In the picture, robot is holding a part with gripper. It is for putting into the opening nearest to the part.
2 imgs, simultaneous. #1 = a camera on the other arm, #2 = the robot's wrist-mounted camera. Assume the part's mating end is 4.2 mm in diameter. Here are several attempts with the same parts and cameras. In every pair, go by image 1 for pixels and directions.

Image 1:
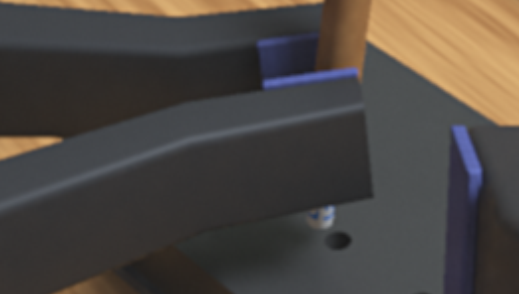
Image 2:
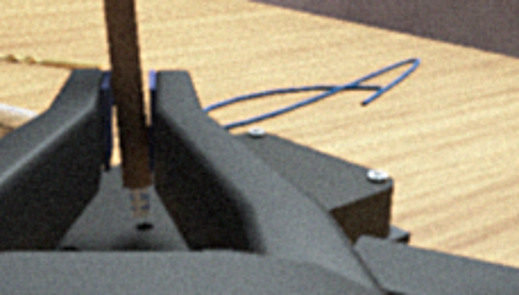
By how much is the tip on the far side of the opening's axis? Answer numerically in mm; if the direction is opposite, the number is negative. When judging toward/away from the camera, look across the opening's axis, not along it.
0
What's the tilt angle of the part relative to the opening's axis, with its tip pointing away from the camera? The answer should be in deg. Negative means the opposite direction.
-5

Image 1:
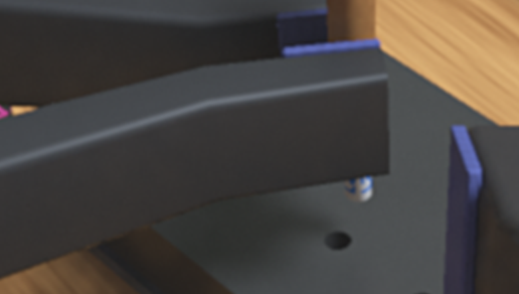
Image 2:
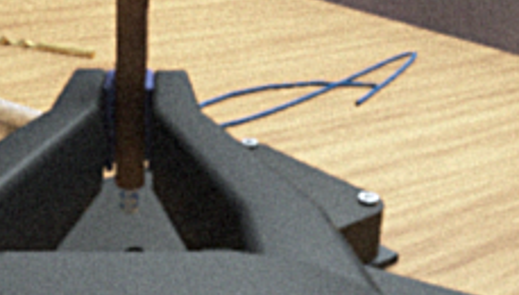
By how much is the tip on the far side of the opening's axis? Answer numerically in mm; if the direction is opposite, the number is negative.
2
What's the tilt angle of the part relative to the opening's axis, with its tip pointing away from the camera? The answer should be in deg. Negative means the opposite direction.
2

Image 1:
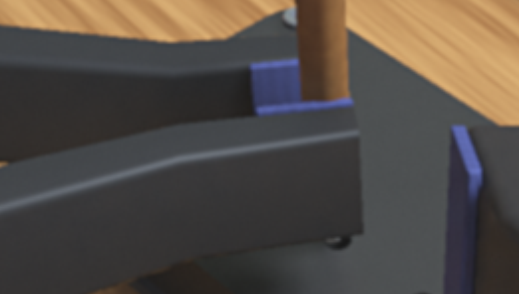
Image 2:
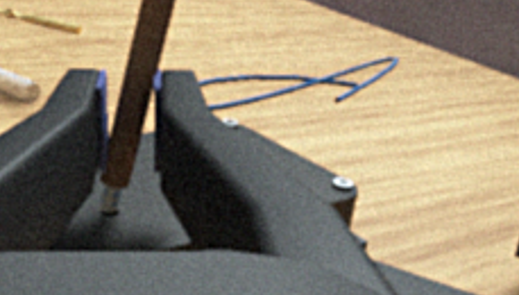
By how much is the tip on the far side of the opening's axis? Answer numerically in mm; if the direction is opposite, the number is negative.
0
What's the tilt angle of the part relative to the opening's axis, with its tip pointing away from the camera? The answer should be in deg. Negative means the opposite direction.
8

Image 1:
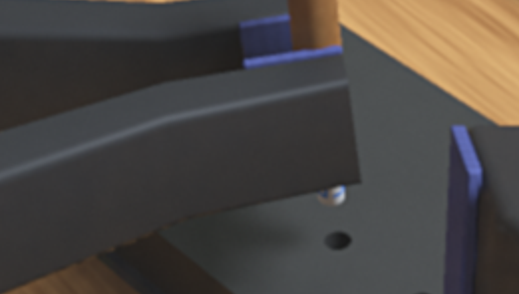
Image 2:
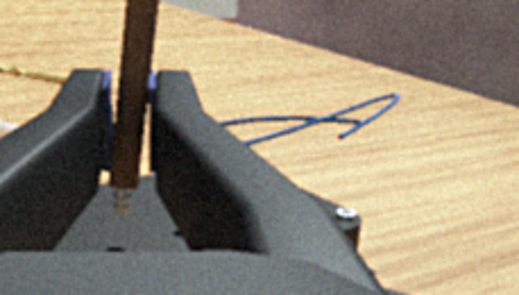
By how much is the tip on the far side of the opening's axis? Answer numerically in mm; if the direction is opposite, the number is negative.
-1
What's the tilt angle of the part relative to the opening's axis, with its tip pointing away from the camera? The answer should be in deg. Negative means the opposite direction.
4

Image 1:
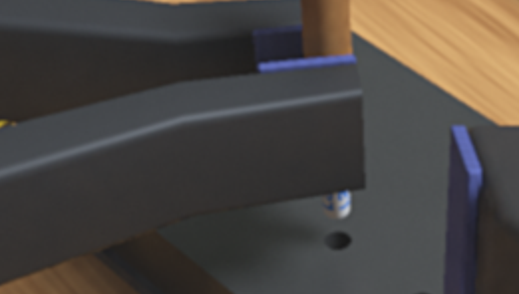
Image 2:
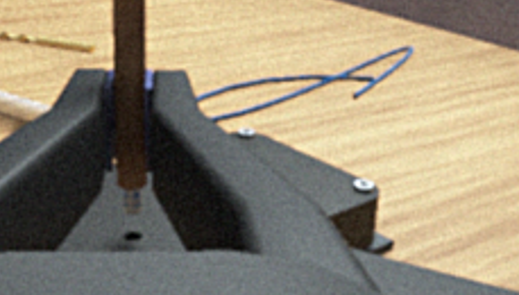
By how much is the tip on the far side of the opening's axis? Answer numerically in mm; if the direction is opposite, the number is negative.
0
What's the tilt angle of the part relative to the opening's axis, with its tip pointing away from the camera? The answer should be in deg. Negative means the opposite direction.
0
